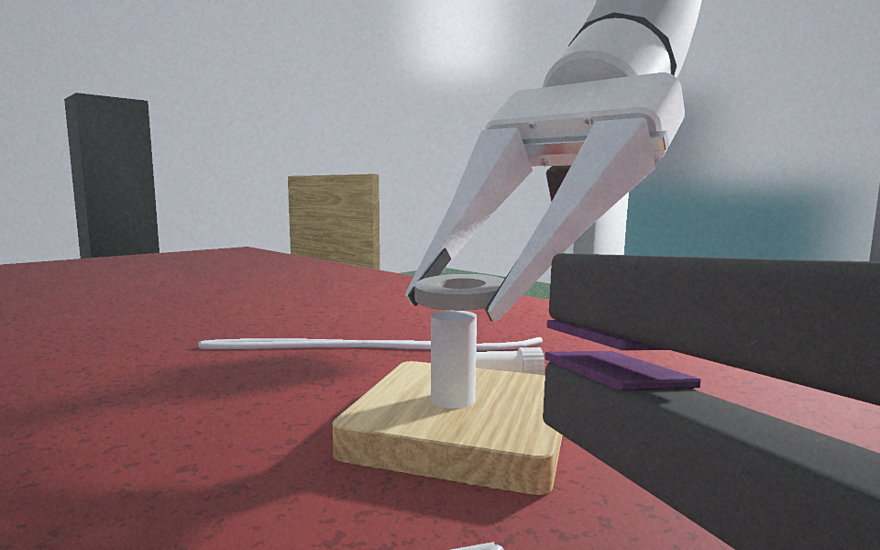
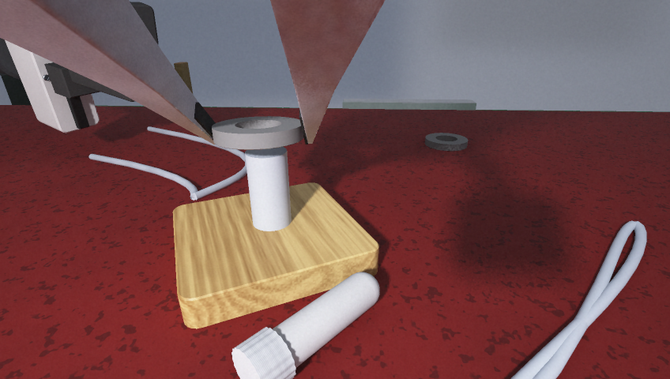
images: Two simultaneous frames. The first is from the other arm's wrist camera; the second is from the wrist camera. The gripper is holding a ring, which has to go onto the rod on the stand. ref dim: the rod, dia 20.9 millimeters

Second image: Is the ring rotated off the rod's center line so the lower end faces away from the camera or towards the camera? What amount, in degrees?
3.0° towards
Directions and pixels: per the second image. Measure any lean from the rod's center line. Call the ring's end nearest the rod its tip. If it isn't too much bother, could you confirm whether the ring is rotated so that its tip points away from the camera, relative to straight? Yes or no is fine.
No
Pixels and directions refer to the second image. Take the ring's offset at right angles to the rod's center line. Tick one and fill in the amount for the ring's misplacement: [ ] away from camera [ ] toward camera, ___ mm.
Toward camera, 3.1 mm
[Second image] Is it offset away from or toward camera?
Toward
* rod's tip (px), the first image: (453, 315)
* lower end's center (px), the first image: (461, 298)
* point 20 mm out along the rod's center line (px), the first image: (454, 272)
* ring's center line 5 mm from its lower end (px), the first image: (461, 287)
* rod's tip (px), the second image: (266, 151)
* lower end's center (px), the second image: (259, 138)
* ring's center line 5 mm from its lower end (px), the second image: (258, 128)
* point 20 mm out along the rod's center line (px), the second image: (262, 111)
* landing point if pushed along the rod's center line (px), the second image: (261, 153)
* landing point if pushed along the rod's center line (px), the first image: (461, 314)
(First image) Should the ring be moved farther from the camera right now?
No
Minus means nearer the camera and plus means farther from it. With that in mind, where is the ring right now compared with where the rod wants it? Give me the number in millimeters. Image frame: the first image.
+1.6 mm
